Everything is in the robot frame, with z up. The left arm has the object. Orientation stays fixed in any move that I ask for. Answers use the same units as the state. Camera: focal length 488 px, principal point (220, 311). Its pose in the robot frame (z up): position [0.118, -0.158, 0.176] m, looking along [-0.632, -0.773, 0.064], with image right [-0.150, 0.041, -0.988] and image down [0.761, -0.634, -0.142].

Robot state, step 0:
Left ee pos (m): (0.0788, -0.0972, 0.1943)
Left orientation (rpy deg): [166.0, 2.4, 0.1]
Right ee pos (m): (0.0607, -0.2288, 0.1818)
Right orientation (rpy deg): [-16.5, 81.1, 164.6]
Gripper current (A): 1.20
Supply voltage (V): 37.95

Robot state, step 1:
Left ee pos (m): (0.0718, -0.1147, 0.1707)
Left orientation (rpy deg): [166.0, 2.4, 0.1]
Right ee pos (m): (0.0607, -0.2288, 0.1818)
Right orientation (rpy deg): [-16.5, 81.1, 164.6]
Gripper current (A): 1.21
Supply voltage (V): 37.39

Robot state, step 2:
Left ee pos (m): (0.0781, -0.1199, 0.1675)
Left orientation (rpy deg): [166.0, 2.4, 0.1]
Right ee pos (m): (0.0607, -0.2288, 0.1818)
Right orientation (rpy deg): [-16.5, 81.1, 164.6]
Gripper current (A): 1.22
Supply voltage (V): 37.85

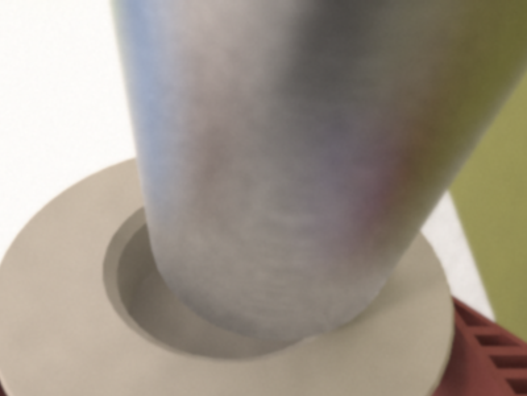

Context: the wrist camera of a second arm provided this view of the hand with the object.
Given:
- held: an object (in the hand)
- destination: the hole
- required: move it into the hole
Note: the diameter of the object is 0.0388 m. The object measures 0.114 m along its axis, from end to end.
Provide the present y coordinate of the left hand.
-0.1199 m
